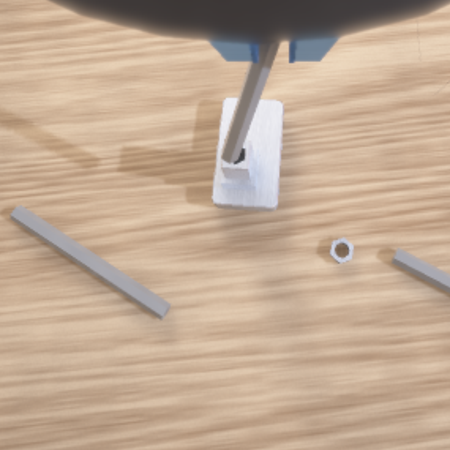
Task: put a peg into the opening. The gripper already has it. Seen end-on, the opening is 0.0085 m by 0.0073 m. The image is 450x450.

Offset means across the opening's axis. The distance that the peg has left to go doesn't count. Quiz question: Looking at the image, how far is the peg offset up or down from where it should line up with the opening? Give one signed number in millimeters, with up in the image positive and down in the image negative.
-4.0 mm
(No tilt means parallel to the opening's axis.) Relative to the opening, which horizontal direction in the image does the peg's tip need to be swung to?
Right
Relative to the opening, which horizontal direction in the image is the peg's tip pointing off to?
Left
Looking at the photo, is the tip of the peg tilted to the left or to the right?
To the left.
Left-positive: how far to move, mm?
-1.4 mm
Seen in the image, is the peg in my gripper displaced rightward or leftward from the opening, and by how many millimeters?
Leftward, 1.4 mm
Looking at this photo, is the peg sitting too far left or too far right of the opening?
It's sitting too far left.
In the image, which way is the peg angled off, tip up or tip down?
Tip down
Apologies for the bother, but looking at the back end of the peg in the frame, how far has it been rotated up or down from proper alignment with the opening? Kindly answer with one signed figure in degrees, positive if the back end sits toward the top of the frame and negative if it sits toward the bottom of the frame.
+16°
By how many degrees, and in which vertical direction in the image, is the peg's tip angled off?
16° down
